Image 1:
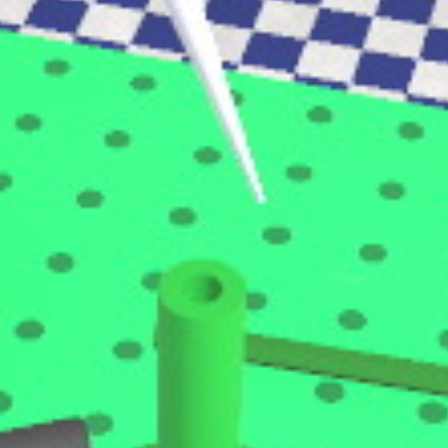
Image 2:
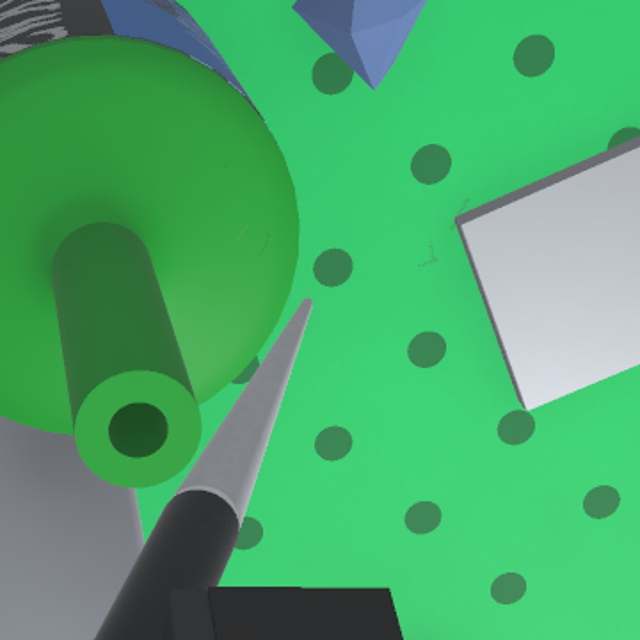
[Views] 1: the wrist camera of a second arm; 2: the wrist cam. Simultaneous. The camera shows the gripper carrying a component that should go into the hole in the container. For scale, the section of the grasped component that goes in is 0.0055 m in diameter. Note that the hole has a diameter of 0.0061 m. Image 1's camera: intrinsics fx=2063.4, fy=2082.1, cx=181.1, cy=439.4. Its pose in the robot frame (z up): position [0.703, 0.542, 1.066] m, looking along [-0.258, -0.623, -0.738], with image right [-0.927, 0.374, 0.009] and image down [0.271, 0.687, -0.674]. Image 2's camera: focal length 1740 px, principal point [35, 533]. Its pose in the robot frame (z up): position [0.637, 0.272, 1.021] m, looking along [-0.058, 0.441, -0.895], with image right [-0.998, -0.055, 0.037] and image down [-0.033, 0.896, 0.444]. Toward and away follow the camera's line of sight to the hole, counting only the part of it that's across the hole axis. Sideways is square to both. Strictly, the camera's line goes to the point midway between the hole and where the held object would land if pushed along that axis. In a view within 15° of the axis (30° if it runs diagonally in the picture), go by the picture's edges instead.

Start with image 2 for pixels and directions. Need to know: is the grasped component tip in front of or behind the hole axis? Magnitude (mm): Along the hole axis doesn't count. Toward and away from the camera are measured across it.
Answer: 6 mm in front
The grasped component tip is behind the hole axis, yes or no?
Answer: No
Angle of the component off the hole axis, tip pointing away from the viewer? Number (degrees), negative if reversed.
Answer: 7
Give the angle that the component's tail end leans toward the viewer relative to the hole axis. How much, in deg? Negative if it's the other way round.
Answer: 7
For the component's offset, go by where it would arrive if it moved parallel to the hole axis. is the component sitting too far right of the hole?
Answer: yes
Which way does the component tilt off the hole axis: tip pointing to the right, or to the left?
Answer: Right
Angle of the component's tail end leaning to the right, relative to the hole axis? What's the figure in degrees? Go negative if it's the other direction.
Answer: -17
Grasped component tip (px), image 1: [260, 200]
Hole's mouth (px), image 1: [202, 288]
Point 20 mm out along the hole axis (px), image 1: [204, 183]
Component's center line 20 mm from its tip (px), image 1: [226, 112]
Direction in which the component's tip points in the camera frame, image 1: [0.28, 0.54, 0.79]
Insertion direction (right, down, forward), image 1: [-0.01, 0.67, 0.74]
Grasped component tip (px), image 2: [307, 303]
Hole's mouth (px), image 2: [138, 430]
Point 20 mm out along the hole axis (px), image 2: [158, 516]
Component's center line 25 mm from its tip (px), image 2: [264, 393]
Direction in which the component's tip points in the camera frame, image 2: [0.28, -0.42, 0.86]
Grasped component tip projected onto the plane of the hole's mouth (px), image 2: [306, 302]
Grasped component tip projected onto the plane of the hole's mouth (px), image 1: [260, 202]
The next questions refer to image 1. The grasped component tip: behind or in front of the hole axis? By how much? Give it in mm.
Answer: 19 mm behind
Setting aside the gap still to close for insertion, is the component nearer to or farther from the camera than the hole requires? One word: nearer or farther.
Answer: farther
